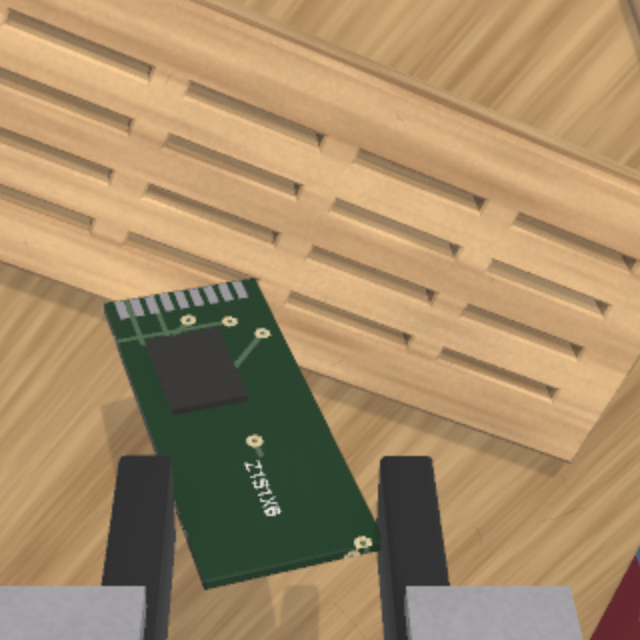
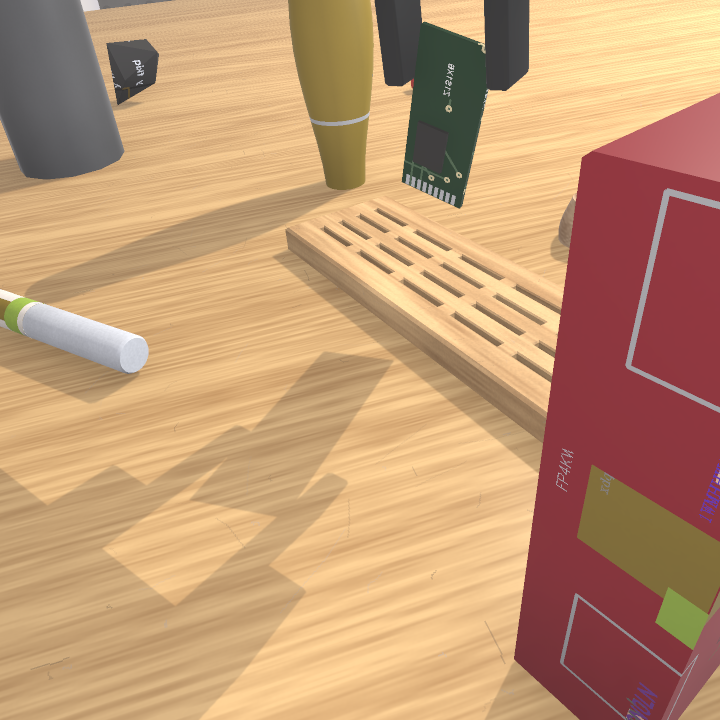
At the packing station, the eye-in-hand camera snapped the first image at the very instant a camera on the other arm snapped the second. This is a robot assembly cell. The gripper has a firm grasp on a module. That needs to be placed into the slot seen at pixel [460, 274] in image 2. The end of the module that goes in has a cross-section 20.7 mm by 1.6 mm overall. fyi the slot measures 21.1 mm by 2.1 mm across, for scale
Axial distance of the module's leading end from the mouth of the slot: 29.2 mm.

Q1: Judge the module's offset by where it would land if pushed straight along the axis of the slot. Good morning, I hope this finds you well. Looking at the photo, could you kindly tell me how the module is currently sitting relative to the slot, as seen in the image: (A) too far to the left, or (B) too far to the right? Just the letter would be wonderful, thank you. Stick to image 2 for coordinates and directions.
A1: A
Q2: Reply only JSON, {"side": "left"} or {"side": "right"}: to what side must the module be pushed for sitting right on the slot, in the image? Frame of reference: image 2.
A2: {"side": "right"}
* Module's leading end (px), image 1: (179, 294)
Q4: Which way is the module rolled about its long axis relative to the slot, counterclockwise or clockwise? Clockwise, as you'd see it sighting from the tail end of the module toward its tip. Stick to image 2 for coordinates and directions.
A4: Counterclockwise
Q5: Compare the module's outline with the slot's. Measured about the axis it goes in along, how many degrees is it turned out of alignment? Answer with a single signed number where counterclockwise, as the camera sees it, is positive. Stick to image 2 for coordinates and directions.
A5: +23 degrees
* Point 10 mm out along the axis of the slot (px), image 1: (234, 194)
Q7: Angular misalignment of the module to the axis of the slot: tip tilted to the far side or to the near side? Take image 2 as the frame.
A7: Far side
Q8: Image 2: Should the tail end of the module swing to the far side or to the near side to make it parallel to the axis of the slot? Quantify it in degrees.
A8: 17° to the far side
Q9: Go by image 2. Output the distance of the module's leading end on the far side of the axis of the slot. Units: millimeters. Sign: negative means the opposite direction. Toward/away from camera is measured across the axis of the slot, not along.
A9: -2
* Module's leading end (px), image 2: (431, 194)
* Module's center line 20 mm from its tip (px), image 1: (221, 391)
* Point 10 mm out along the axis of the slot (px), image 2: (461, 247)
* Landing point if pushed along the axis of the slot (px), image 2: (432, 277)
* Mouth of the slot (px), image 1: (233, 167)
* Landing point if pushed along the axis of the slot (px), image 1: (183, 204)
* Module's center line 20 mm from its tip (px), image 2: (441, 138)
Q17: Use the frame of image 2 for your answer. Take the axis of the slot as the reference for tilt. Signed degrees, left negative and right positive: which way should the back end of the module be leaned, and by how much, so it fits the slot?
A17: -9°
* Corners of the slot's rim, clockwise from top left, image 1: (169, 135), (301, 186), (295, 198), (164, 148)
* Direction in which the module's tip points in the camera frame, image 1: [-0.31, -0.66, 0.68]
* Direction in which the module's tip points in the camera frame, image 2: [-0.04, 0.58, 0.82]
